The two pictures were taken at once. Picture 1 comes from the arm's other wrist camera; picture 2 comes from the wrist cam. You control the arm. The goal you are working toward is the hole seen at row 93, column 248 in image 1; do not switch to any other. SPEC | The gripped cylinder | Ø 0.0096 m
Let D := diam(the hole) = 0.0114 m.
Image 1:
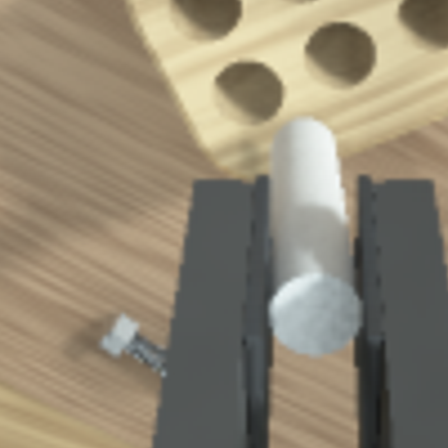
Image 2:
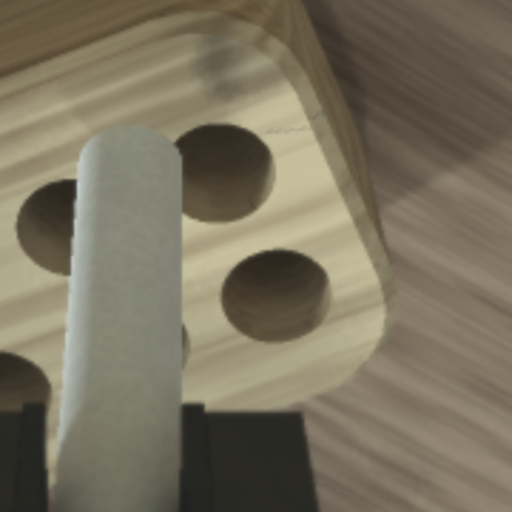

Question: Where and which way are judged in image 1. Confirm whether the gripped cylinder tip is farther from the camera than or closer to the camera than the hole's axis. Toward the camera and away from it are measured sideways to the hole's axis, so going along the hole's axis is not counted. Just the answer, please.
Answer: Farther
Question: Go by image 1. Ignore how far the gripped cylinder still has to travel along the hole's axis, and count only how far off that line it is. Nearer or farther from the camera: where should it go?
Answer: nearer
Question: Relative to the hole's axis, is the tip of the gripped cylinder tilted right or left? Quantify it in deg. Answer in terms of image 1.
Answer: Left, 1 deg
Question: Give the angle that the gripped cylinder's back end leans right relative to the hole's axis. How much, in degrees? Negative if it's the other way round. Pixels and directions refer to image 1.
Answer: 1
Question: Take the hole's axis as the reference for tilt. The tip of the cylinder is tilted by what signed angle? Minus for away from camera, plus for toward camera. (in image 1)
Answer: -10°
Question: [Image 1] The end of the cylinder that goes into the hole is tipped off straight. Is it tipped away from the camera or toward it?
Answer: away
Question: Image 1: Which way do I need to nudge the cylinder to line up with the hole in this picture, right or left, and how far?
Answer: Left, 9 mm
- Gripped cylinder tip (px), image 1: (303, 148)
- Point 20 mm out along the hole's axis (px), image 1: (242, 152)
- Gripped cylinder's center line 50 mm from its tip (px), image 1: (313, 285)
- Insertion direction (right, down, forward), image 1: [-0.01, -0.31, 0.95]
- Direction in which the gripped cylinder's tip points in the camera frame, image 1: [-0.03, -0.14, 0.99]
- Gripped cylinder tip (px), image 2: (130, 165)
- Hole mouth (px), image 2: (218, 174)
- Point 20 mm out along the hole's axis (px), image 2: (228, 287)
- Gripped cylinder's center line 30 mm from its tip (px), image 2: (121, 406)
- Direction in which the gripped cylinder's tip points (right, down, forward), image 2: [0.03, -0.59, 0.81]
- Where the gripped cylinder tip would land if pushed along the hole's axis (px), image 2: (130, 123)
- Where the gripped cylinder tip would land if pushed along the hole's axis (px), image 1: (303, 124)
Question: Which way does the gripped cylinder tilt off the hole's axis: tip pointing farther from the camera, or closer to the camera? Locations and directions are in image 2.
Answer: Closer
